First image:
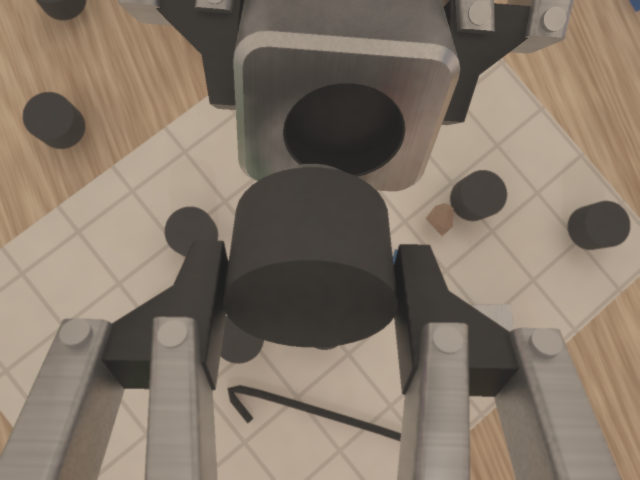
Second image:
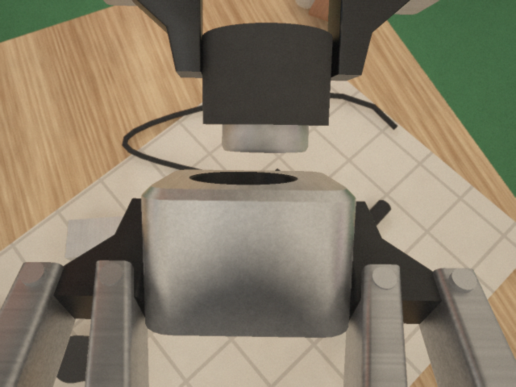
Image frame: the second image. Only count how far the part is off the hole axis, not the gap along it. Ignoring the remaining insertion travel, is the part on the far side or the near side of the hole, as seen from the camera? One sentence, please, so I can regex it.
It is on the far side.

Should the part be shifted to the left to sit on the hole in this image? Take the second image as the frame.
Yes

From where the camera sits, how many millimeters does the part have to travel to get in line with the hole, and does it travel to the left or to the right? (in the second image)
5 mm, to the left
